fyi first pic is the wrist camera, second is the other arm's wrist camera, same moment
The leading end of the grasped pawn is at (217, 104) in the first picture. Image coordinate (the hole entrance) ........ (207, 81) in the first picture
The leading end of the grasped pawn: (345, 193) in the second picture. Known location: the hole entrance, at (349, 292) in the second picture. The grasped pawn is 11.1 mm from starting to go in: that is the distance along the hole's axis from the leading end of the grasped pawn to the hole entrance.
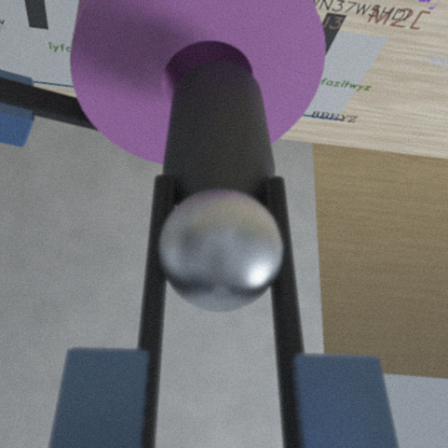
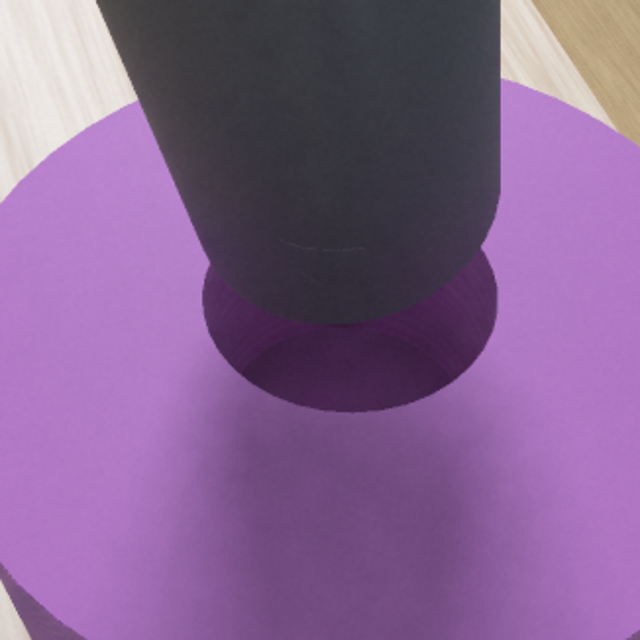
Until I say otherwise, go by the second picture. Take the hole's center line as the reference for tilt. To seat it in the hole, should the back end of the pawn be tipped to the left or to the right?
right
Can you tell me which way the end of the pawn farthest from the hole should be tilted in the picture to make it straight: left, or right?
Right
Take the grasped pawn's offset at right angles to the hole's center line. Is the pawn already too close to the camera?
No
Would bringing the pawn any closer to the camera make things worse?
No
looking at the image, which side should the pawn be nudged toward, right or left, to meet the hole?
right
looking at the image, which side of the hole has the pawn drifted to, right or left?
left
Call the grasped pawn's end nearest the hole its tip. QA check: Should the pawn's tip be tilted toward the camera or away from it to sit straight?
The tip should be tilted 10.2° toward the camera.
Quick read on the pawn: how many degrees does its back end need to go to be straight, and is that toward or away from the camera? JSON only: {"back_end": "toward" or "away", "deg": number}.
{"back_end": "away", "deg": 10.2}
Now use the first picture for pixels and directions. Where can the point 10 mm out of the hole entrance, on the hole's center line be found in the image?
(210, 101)
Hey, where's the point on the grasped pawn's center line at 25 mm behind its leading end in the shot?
(217, 144)
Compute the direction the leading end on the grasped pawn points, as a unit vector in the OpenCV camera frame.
[0.04, -0.61, 0.79]
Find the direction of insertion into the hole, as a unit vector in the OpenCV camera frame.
[-0.04, -0.76, 0.64]
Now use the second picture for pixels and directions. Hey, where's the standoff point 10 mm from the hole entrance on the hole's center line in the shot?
(352, 218)
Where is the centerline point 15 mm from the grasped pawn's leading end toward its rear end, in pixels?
(321, 79)
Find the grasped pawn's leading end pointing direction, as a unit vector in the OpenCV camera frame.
[0.19, 0.38, 0.91]
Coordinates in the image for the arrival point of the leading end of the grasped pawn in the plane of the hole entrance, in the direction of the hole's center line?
(342, 276)
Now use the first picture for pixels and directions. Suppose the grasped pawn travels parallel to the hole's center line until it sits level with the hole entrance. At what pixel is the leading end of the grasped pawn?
(214, 82)
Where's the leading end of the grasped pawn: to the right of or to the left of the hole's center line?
Right
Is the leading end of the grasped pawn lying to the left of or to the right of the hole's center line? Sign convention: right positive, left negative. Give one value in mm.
2.0
